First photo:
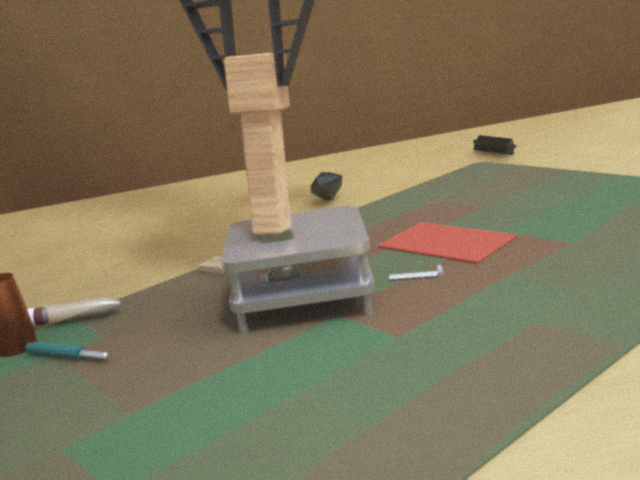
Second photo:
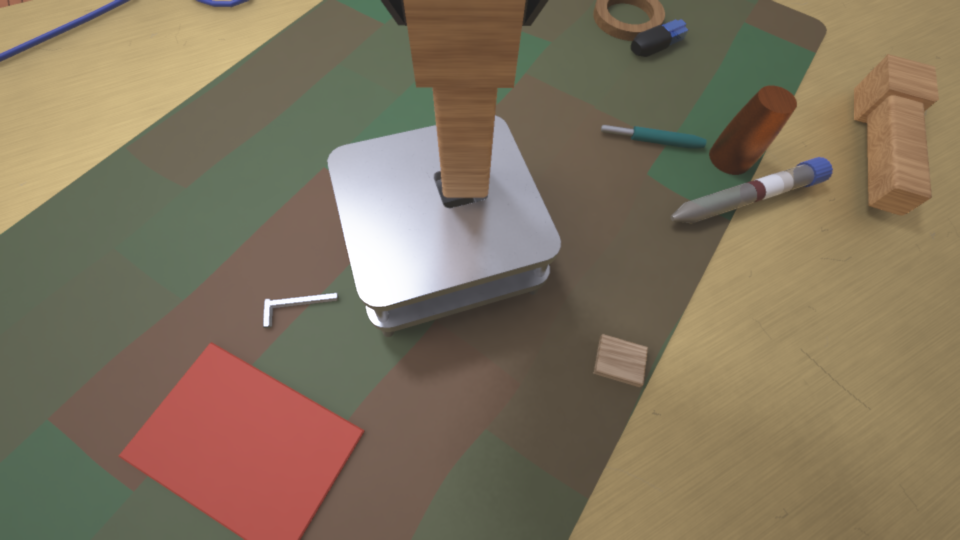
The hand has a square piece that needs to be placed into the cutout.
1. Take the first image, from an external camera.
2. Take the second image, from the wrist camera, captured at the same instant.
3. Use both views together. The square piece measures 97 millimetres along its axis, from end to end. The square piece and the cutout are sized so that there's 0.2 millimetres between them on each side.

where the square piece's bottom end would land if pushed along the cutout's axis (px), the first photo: [273, 236]
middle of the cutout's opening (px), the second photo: [460, 185]
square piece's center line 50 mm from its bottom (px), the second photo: [465, 95]
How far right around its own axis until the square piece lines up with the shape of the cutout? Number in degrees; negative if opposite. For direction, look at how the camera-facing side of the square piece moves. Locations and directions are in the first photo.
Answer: 17
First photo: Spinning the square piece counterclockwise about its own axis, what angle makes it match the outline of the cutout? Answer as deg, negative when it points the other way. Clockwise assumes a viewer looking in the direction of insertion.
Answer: 17
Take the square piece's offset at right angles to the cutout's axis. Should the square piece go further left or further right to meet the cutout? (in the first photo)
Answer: right
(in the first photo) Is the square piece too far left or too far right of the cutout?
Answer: left
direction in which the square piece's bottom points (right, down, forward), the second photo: [-0.01, 0.35, 0.94]
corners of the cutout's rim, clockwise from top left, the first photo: [261, 233], [292, 229], [293, 239], [260, 244]
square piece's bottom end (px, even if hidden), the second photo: [465, 178]
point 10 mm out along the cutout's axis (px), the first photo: [274, 219]
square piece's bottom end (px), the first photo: [272, 230]
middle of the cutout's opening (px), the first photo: [276, 236]
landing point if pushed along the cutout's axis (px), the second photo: [465, 184]
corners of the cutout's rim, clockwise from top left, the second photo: [432, 173], [474, 163], [489, 198], [445, 209]
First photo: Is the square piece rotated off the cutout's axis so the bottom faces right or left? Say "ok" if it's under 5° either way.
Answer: ok
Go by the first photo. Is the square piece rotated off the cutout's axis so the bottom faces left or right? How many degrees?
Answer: left, 4°
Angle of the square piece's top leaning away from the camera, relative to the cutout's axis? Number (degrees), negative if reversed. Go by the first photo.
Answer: 5
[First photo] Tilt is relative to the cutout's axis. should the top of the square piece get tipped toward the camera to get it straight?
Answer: yes
